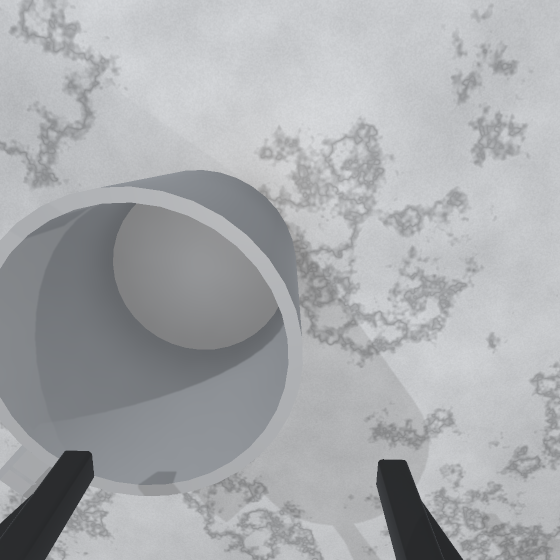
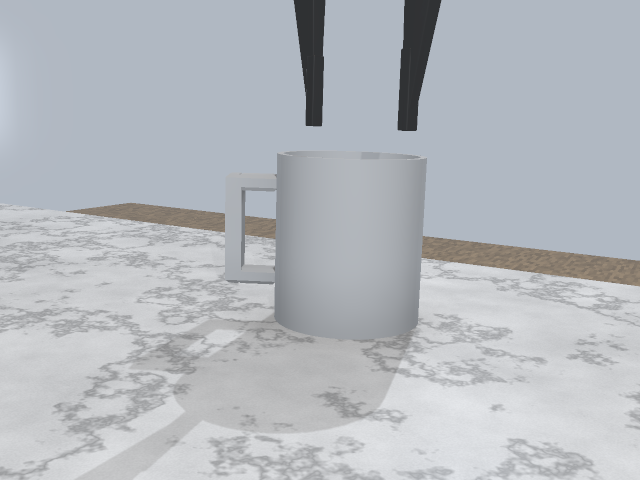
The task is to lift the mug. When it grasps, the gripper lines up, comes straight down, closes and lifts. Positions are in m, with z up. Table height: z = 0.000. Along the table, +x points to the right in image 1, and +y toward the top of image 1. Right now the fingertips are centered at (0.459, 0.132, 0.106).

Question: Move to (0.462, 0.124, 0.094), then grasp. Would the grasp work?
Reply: No

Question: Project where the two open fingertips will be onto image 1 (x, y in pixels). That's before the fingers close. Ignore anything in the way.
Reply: (126, 462) and (378, 469)

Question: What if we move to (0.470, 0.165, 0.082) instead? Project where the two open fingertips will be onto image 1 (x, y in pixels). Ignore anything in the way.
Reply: (160, 293) and (408, 299)

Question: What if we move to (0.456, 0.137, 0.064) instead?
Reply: (137, 361) and (342, 367)

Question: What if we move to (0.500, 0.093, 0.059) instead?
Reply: (280, 474) and (466, 479)

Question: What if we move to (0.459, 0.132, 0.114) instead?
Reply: (78, 489) and (383, 498)

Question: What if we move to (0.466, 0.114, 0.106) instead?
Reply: (131, 531) and (401, 539)

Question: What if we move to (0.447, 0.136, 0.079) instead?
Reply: (87, 389) and (315, 395)

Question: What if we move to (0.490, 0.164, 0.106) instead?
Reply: (226, 329) and (537, 337)
